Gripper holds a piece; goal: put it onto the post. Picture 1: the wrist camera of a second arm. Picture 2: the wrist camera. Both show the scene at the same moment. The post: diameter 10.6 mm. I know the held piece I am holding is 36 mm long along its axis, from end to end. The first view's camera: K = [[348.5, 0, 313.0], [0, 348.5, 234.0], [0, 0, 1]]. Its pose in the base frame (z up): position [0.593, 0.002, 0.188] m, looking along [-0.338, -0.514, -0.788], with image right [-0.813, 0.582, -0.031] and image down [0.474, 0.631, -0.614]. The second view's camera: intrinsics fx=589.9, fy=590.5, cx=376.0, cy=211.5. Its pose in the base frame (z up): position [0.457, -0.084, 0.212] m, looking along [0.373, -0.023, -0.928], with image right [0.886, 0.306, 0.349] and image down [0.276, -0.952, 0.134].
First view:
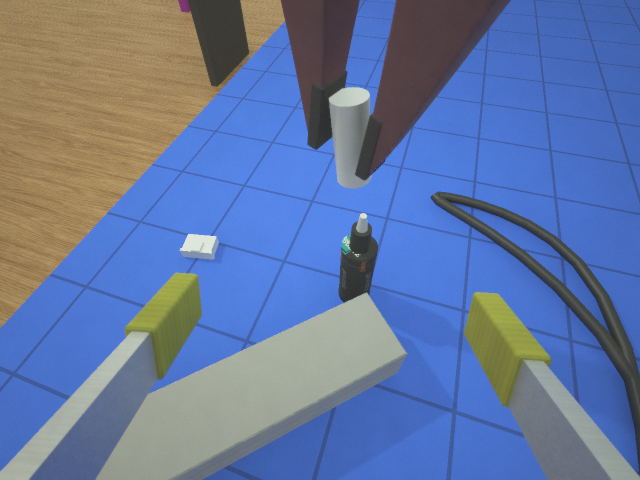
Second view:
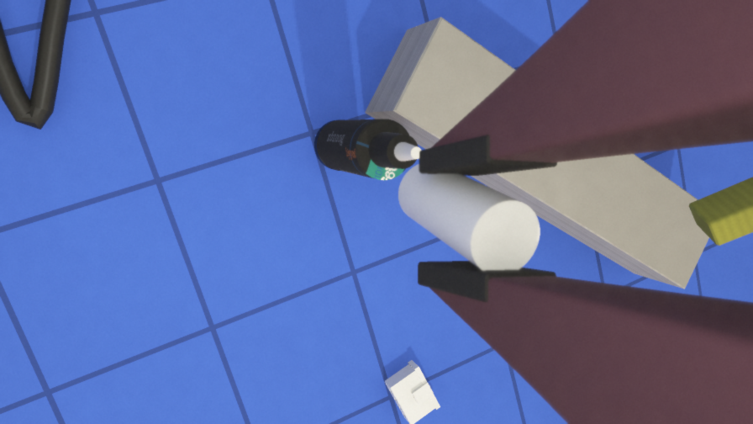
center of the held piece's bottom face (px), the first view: [354, 178]
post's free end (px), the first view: [363, 215]
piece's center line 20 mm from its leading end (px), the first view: [351, 136]
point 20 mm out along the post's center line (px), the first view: [367, 182]
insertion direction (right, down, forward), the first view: [0.03, 0.61, 0.79]
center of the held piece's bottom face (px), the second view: [426, 191]
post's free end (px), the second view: [416, 153]
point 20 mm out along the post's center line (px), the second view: [452, 156]
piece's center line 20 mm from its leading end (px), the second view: [465, 214]
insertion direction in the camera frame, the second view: [-0.35, -0.13, 0.93]
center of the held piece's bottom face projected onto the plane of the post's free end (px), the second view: [401, 185]
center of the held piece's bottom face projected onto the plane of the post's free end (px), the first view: [352, 202]
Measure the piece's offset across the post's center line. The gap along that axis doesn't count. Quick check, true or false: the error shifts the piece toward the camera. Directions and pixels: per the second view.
True
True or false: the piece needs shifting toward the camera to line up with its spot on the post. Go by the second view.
False
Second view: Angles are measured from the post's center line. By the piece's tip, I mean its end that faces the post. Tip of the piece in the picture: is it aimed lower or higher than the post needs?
higher
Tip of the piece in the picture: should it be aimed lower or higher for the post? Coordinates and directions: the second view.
lower
